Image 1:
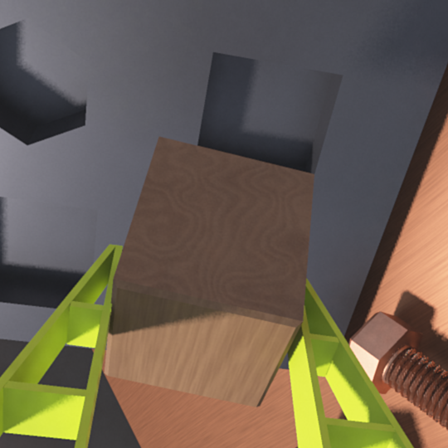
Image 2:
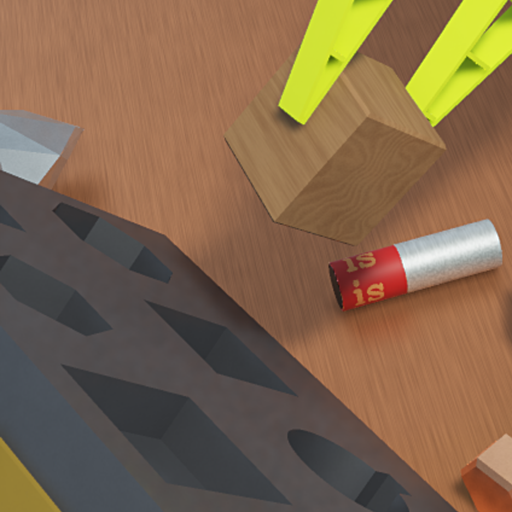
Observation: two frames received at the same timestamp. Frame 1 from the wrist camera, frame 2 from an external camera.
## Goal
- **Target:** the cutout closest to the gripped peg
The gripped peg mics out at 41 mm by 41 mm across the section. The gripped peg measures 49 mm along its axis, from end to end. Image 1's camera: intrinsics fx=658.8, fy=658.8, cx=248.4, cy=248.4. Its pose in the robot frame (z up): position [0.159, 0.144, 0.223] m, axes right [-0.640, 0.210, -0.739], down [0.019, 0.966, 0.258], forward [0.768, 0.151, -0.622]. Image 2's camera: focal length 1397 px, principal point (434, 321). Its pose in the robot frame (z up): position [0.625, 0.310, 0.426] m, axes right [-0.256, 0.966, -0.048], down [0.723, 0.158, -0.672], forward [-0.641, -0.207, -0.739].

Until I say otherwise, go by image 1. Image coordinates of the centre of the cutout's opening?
(265, 124)

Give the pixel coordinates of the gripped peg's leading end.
(223, 205)

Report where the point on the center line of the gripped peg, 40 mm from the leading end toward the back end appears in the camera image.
(200, 323)

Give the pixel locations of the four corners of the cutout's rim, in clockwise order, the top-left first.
(213, 51), (343, 75), (310, 187), (193, 170)

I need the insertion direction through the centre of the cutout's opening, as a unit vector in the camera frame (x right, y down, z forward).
[-0.05, -0.58, 0.81]

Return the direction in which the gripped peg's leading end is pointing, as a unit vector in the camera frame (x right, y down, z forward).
[0.12, -0.75, 0.65]

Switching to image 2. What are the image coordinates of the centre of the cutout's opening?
(222, 348)

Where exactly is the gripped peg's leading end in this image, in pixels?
(288, 193)

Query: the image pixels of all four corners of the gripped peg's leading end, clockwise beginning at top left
(225, 140), (303, 168), (350, 245), (273, 222)

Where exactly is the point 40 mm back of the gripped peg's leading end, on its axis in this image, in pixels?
(364, 108)

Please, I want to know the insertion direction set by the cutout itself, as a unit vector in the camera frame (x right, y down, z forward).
[-0.57, 0.81, 0.14]

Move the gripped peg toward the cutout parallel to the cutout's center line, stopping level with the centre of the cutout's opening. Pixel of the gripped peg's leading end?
(191, 338)

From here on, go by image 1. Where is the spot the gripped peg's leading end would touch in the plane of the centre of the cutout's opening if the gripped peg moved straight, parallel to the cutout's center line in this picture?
(221, 116)

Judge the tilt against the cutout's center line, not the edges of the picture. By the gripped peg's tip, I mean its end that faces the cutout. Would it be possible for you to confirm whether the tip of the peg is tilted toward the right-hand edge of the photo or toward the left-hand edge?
It is tilted toward the right-hand edge.

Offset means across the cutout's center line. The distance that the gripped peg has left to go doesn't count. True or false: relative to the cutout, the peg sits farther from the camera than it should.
False

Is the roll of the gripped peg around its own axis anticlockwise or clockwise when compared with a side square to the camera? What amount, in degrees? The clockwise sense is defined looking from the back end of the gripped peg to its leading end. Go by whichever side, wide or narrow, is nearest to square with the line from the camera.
clockwise, 3°

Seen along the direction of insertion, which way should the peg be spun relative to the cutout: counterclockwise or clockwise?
It should be spun counterclockwise.

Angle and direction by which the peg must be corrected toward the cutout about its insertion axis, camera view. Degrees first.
2° counterclockwise

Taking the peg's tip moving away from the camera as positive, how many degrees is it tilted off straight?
-13°

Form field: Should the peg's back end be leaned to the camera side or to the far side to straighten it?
The back end should be leaned 13° to the camera side.
